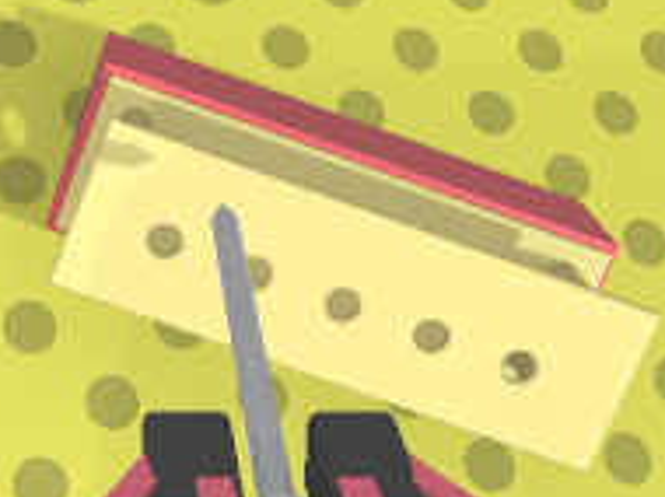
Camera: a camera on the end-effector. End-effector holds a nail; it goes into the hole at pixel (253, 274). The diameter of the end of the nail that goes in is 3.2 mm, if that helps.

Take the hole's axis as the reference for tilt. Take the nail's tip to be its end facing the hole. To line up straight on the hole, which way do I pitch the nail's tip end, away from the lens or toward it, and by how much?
Away from the lens, 6°
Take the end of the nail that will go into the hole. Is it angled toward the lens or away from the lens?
Toward the lens
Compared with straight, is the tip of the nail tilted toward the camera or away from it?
The tip is tilted 6° toward the camera.
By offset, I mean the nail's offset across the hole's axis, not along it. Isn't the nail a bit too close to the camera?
Yes
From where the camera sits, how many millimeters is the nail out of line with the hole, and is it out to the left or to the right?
2.2 mm, to the left
